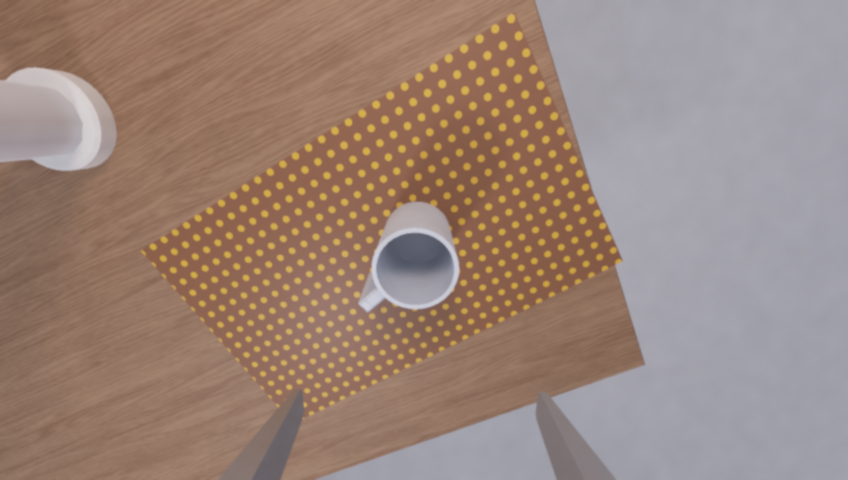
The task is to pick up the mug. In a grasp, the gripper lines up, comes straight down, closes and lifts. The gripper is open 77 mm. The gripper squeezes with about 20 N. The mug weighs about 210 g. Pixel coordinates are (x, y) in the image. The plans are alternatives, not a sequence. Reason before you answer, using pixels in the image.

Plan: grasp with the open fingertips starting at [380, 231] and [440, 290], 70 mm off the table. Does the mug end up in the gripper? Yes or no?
Way in: clear.
The fingers overlap it by 29 mm from their tips.
Width at the pads: 68 mm
Once gripped, the pads press on it head-on.
Weight: about 210 g
Center of mass: [411, 251], 5 mm horizontally from the middle of where it's gripped
The pads can hold that.
Answer: Yes

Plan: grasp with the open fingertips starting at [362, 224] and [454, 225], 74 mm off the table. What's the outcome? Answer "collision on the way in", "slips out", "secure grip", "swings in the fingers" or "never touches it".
Way in: clear.
The fingers overlap it by 25 mm from their tips.
They meet a corner or a slope.
That's too steep for friction to hold.
Answer: slips out

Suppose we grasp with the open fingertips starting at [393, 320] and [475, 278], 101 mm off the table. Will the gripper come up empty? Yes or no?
Way in: clear.
Between the pads: nothing. They close 2 mm short of it.
Answer: Yes

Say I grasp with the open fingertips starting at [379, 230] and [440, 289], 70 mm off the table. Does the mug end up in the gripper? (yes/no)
Way in: clear.
The fingers overlap it by 29 mm from their tips.
Width at the pads: 68 mm
Once gripped, the pads press on it head-on.
Weight: about 210 g
Center of mass: [411, 251], 5 mm horizontally from the middle of where it's gripped
The pads can hold that.
Answer: yes

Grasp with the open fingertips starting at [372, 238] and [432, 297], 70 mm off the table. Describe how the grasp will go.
Way in: clear.
The fingers overlap it by 29 mm from their tips.
Width at the pads: 67 mm
Once gripped, the pads press on it about 20° from head-on.
Weight: about 210 g
Center of mass: [411, 251], 9 mm horizontally from the middle of where it's gripped
The pads can hold that.
Answer: It's held firmly, and lifts cleanly.

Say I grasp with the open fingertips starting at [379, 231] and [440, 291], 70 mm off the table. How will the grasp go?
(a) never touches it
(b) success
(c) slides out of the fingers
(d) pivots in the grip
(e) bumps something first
Way in: clear.
The fingers overlap it by 29 mm from their tips.
Width at the pads: 68 mm
Once gripped, the pads press on it head-on.
Weight: about 210 g
Center of mass: [411, 251], 6 mm horizontally from the middle of where it's gripped
The pads can hold that.
Answer: b

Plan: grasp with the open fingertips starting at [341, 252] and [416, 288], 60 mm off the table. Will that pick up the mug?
Way in: a finger hits the mug at [418, 304].
Answer: No

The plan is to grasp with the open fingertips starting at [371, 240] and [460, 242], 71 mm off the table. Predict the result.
Way in: clear.
The fingers overlap it by 28 mm from their tips.
Width at the pads: 67 mm
Once gripped, the pads press on it about 10° from head-on.
Weight: about 210 g
Center of mass: [411, 251], 20 mm horizontally from the middle of where it's gripped
The pads can hold that.
Answer: It's held firmly, and lifts cleanly.
